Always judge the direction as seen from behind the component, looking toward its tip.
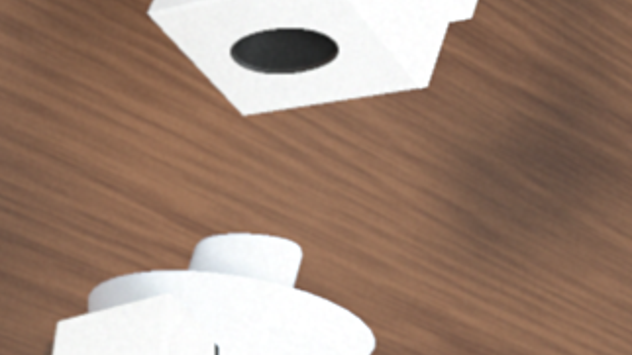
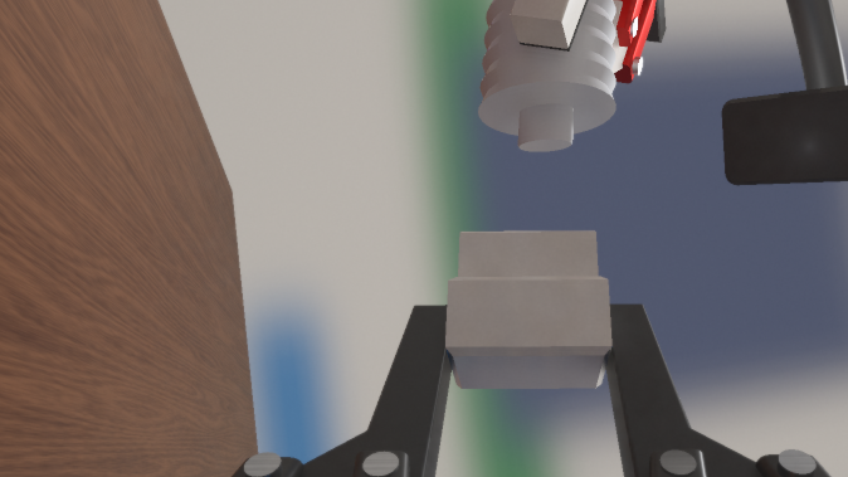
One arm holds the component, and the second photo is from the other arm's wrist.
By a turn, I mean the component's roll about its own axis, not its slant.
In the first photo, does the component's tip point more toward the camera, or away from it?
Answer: Away
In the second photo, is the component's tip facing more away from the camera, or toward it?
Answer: Toward
